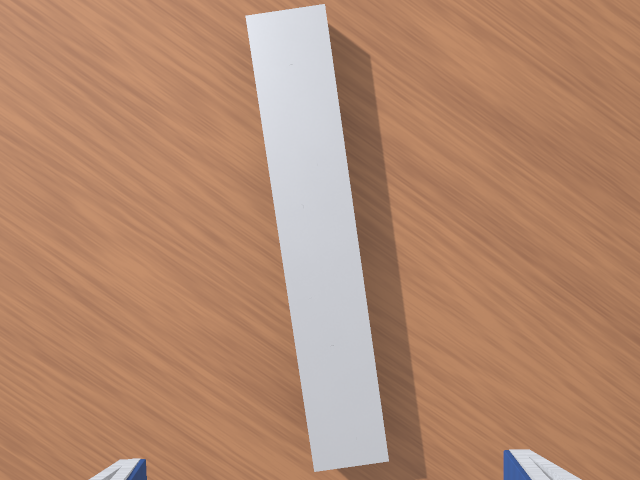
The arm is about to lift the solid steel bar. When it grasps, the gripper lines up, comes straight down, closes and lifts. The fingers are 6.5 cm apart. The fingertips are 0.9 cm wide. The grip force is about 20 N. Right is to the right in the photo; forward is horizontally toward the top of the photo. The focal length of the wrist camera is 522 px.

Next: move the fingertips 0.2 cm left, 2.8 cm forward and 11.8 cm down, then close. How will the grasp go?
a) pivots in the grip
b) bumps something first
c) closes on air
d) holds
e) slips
d
